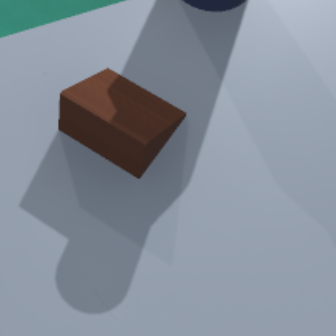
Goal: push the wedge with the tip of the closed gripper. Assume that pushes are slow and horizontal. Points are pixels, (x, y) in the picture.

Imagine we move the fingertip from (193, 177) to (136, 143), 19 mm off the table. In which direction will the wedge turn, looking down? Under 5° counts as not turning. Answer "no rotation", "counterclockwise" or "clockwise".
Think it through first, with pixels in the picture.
In the picture, it goes mostly left.
The center of mass is at (117, 119). Projected to the push's height, it's at (118, 110).
The push's line passes below the center of mass.
Pushing left, below the center of mass, turns it clockwise.
Answer: clockwise
